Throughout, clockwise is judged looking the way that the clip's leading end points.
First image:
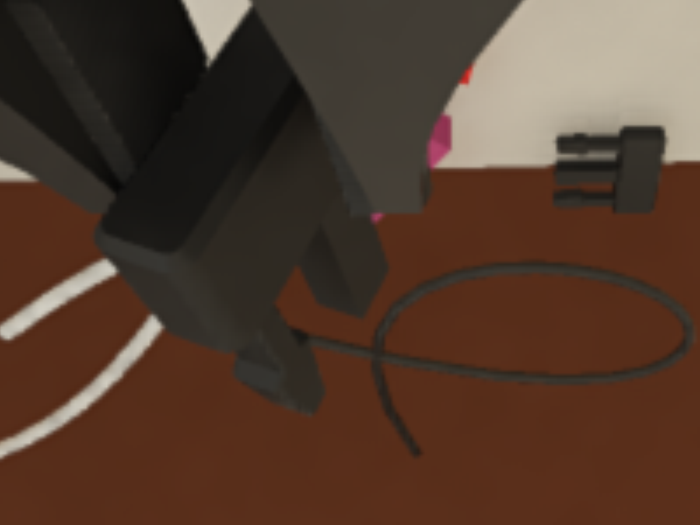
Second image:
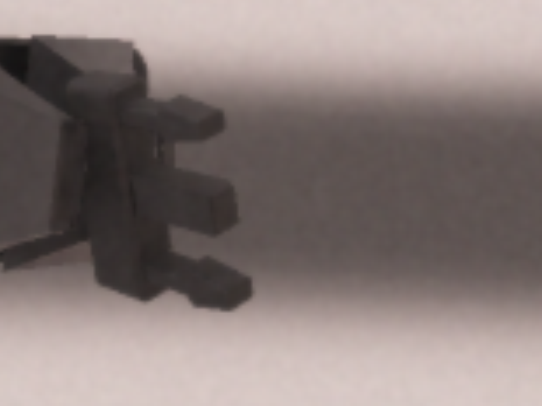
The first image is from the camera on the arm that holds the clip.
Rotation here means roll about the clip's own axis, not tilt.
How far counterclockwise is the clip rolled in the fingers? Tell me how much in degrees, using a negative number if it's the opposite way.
-20
